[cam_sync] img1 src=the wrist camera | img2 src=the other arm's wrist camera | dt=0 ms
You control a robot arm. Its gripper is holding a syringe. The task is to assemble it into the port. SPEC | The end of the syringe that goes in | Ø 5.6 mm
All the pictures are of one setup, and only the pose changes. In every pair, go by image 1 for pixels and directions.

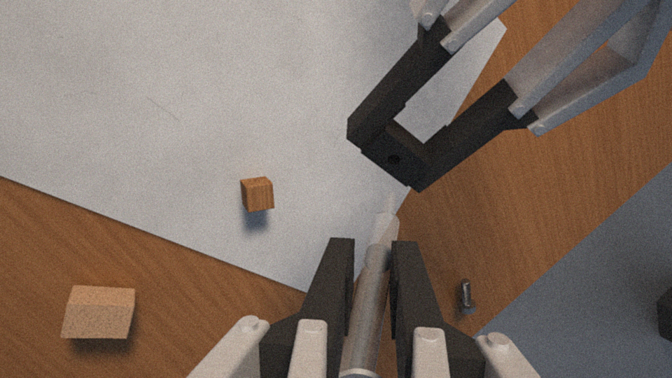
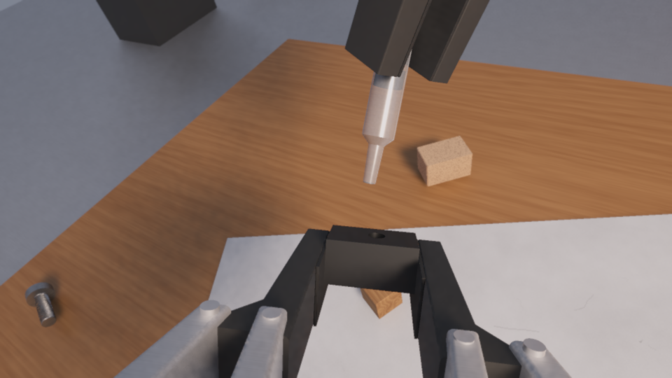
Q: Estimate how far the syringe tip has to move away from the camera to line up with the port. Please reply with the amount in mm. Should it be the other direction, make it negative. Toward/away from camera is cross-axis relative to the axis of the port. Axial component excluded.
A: -8

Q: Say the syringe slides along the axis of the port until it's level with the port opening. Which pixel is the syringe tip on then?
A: (390,172)

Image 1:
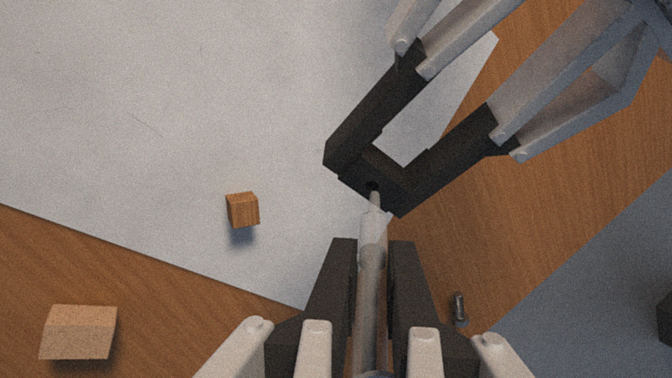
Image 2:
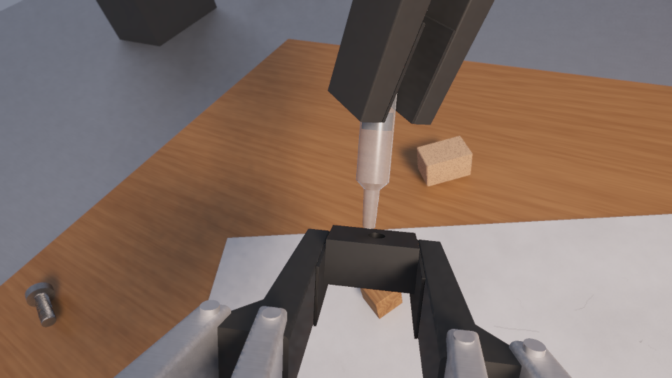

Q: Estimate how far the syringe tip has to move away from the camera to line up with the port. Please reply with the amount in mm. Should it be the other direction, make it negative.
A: -3

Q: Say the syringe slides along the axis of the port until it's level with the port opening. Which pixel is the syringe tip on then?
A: (374,191)

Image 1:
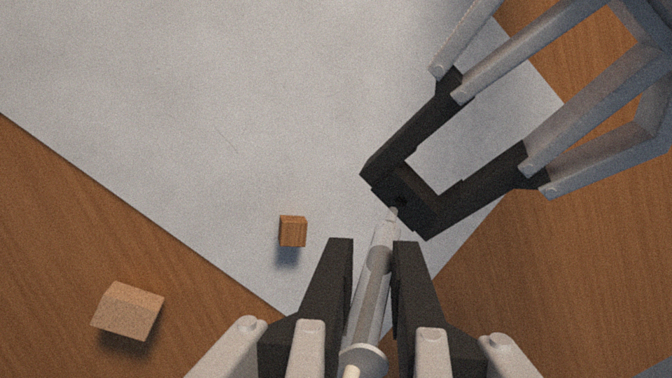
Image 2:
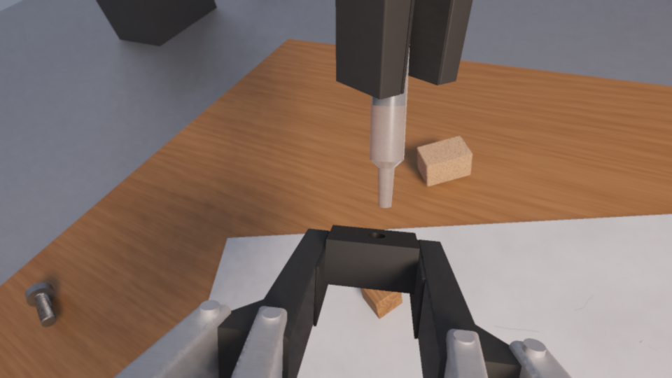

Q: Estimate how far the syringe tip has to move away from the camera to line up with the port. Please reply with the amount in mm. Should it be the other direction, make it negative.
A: 0

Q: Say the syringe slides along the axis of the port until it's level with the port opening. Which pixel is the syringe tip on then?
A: (397,199)

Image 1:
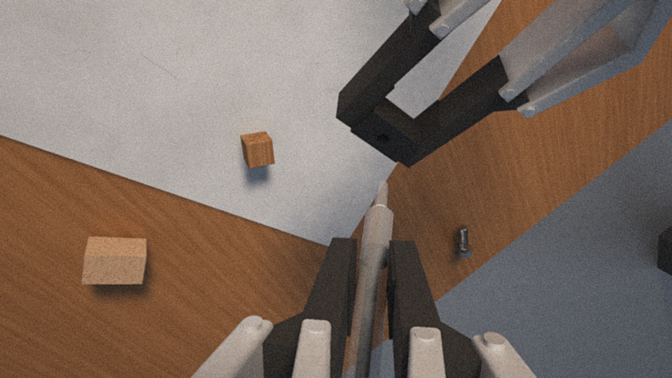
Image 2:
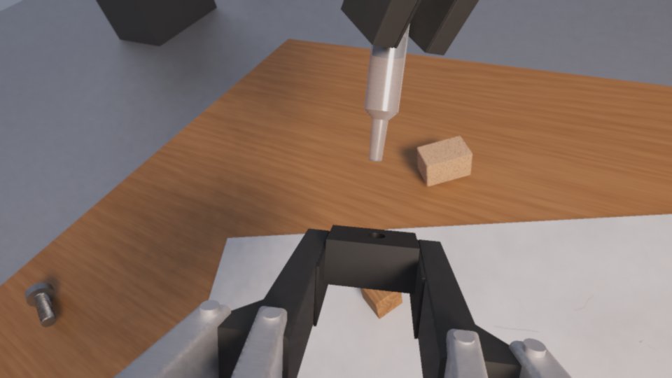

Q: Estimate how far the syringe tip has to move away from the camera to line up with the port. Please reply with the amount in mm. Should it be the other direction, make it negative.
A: -3

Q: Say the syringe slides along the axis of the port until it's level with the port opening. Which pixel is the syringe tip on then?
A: (385,142)

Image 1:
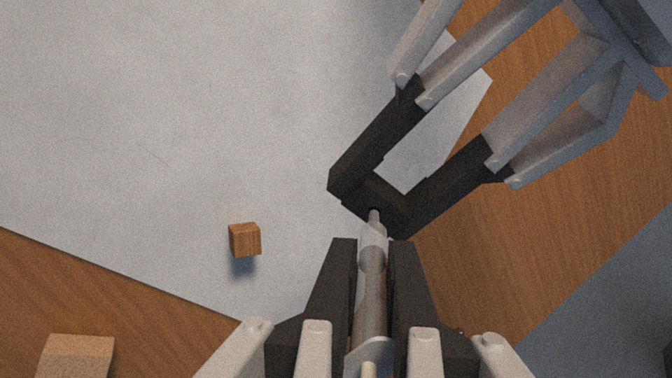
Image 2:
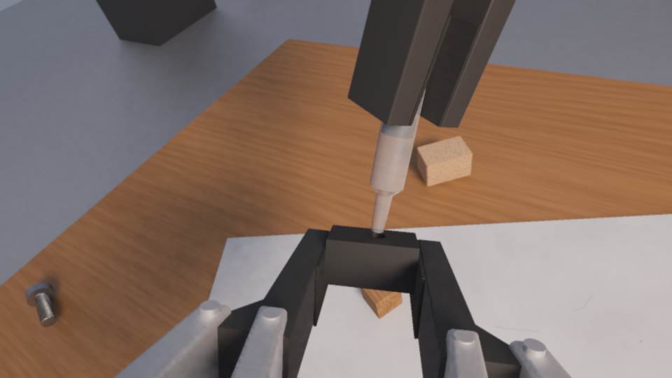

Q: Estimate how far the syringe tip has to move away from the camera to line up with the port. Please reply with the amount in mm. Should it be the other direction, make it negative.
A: 0

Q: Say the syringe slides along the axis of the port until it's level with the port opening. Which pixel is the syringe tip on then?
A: (374,211)

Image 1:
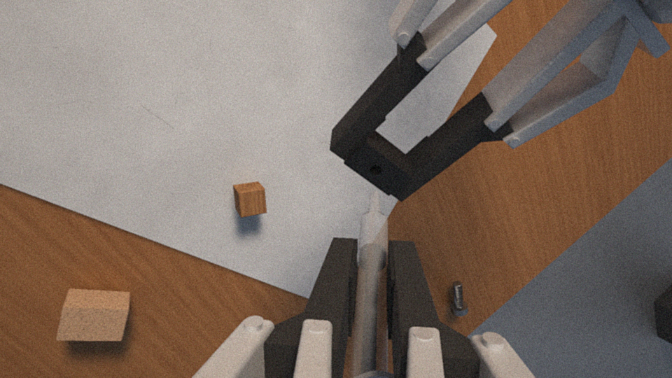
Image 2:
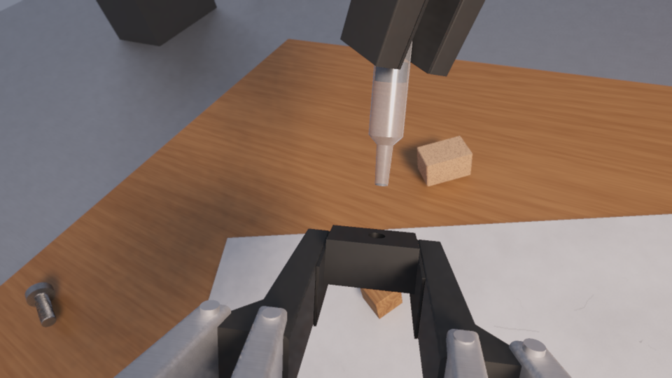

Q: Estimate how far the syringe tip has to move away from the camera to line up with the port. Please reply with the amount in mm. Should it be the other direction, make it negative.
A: 0

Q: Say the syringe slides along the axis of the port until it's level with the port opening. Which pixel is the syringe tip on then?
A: (375,170)
